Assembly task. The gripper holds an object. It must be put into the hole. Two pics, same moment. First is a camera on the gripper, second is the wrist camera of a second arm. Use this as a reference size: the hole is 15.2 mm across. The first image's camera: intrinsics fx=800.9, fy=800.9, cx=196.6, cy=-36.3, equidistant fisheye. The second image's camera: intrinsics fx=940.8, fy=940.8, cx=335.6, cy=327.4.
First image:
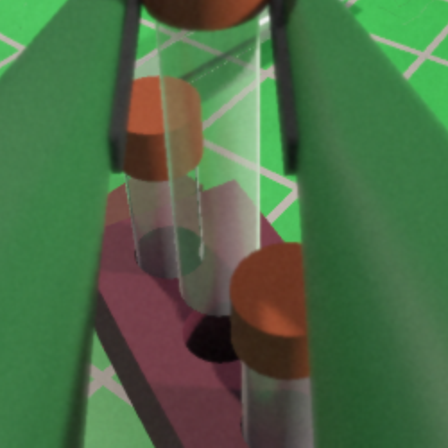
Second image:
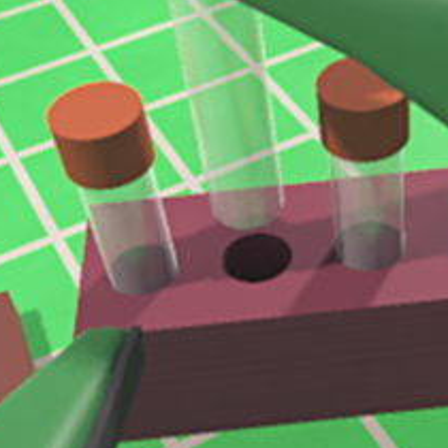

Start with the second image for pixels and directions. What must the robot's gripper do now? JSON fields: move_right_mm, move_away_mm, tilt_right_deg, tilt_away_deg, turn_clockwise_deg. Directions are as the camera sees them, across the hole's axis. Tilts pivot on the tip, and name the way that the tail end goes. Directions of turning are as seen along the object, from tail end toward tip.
{"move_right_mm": 0.0, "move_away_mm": -0.1, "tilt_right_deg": 0, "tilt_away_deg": 0, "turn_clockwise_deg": 0}

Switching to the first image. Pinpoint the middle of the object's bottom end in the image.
(219, 288)

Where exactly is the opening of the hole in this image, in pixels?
(221, 331)

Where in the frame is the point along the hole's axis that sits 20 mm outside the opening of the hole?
(217, 267)

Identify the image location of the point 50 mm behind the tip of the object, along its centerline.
(209, 67)

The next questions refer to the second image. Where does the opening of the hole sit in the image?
(256, 257)

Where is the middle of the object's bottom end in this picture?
(248, 207)

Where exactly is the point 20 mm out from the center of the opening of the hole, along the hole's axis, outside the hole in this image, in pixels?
(244, 184)

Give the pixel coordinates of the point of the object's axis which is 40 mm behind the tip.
(218, 28)

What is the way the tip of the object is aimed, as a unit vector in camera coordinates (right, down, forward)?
[0.06, 0.66, 0.75]

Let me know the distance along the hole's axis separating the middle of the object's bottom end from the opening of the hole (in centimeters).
1.40 cm

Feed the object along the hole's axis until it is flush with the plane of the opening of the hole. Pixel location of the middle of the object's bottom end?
(257, 257)

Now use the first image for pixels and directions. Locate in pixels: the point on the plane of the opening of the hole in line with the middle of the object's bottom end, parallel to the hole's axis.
(221, 331)
